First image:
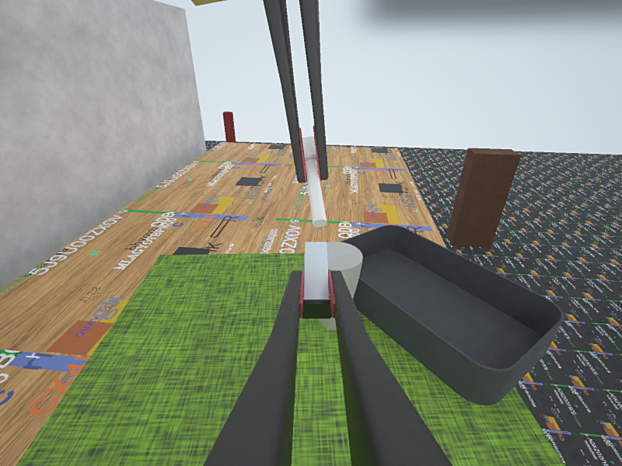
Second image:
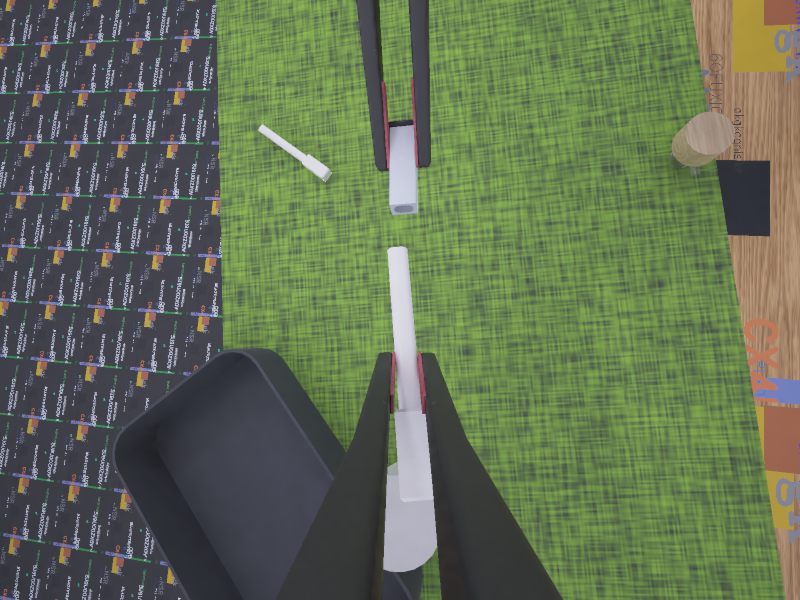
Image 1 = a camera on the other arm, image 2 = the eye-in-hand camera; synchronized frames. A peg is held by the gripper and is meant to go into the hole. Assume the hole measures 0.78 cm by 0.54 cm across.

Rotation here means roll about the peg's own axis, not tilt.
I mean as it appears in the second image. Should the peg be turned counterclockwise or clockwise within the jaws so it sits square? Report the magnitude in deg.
0°
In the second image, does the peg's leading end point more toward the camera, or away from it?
Away
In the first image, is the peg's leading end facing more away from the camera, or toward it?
Toward
